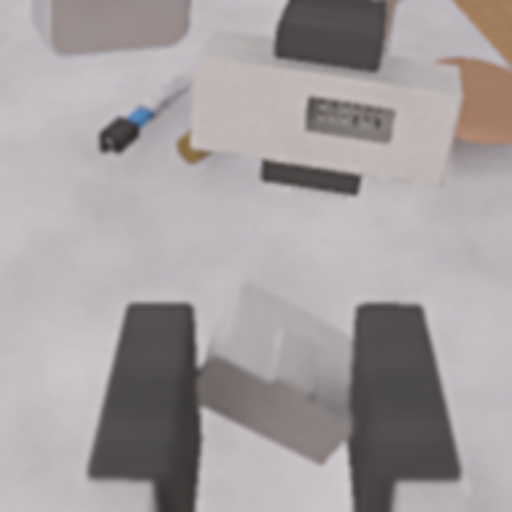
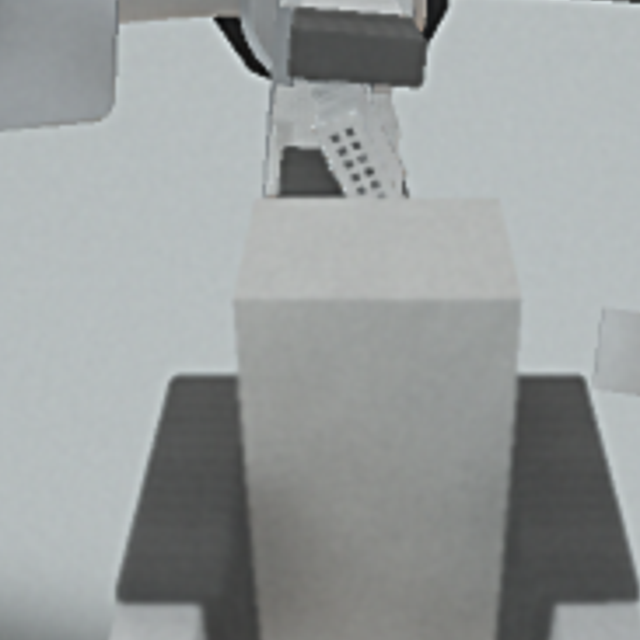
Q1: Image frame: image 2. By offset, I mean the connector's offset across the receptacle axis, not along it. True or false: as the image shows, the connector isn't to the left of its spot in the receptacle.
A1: False
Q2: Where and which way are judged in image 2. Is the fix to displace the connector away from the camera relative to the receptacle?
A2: Yes
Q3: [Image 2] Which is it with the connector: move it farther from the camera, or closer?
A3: Move it farther from the camera, 3.4 mm.
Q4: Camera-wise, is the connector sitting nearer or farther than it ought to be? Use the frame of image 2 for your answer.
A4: nearer
